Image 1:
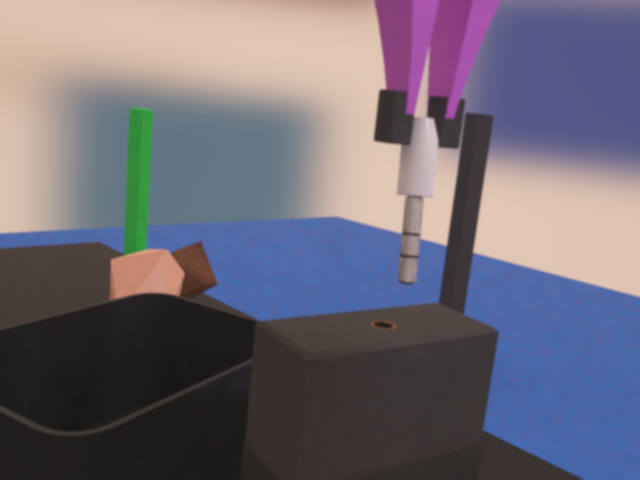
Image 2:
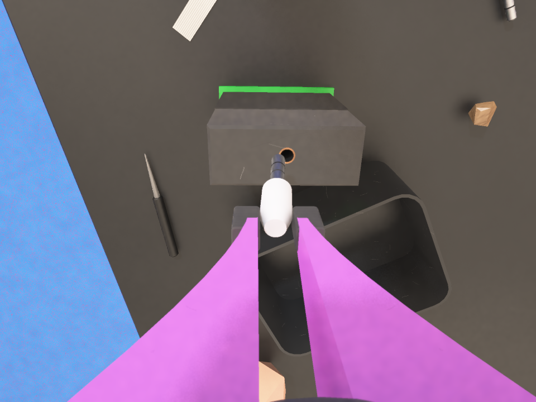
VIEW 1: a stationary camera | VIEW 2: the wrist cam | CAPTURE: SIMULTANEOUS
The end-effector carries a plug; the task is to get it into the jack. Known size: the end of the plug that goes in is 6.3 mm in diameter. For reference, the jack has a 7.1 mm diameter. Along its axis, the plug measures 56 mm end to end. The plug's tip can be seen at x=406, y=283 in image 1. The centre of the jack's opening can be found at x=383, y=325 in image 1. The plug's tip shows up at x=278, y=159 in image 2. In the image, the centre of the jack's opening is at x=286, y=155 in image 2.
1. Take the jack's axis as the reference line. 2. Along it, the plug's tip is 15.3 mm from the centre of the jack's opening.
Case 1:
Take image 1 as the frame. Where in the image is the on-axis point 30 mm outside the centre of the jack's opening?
x=393, y=240
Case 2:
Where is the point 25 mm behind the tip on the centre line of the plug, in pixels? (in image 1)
x=413, y=210
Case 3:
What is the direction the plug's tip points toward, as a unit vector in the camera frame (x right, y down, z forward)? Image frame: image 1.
[-0.08, 1.00, 0.05]
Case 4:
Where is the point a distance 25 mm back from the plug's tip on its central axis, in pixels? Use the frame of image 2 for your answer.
x=277, y=185
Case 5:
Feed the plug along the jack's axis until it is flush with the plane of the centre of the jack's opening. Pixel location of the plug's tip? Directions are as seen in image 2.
x=276, y=149
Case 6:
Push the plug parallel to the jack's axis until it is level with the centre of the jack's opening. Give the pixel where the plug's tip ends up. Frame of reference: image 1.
x=401, y=326
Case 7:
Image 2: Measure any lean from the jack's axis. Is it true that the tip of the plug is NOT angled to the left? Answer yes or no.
yes
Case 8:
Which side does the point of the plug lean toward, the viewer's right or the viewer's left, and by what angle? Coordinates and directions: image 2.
The viewer's right, 5°
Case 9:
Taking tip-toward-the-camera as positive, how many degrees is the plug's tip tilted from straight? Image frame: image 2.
7 degrees
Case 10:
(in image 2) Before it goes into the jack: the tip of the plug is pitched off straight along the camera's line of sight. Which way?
Toward the lens
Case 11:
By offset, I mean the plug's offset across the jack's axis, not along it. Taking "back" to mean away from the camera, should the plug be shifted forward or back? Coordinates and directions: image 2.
back
